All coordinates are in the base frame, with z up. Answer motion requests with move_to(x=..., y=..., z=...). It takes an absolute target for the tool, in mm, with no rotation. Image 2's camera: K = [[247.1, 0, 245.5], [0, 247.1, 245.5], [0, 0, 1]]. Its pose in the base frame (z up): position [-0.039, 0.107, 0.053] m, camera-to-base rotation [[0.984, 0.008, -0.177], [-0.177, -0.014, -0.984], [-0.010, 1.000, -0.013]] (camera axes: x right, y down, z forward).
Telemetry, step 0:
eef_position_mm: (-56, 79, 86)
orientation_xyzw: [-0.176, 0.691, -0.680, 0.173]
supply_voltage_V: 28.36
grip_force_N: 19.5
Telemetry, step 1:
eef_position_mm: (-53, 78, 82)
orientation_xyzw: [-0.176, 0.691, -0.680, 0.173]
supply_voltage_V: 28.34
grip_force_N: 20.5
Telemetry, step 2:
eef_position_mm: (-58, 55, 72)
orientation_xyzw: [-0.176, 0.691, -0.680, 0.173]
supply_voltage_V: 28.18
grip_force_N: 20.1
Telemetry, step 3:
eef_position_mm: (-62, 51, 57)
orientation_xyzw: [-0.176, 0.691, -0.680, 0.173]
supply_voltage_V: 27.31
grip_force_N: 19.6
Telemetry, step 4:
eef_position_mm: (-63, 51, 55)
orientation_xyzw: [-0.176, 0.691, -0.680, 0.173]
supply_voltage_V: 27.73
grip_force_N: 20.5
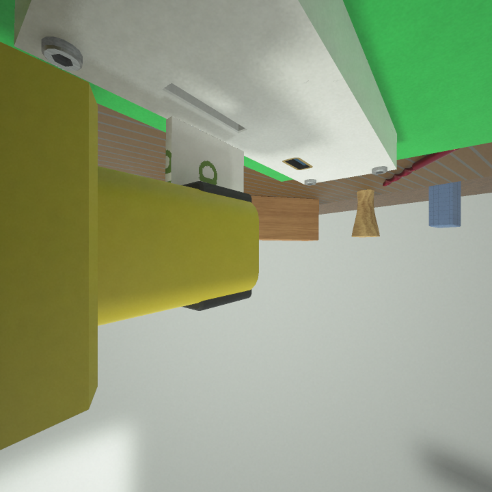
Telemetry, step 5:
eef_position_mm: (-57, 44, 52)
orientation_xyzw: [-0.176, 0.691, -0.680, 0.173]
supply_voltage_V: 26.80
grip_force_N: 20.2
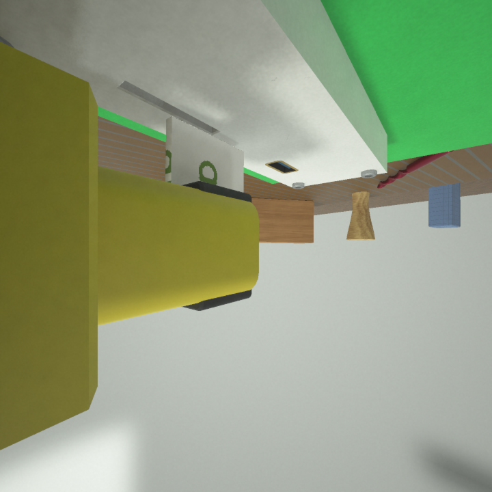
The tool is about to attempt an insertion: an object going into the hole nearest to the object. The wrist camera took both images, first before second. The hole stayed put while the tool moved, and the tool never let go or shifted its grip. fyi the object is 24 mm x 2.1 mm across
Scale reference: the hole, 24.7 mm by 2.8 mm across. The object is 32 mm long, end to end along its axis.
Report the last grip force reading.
20.2 N
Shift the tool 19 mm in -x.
move_to(x=-76, y=44, z=52)
